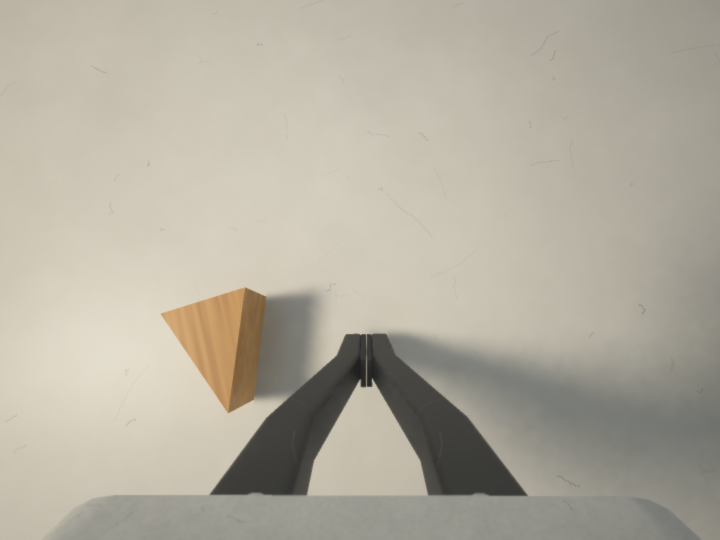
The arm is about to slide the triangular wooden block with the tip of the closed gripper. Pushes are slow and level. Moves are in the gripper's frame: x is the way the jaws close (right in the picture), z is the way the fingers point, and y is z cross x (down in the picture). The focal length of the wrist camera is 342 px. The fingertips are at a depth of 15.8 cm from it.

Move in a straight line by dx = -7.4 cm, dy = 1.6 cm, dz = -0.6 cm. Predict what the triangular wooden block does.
It slides, and turns clockwise by about 55° (seen from above).

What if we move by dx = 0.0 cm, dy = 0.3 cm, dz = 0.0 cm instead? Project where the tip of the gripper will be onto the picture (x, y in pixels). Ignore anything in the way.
(366, 351)
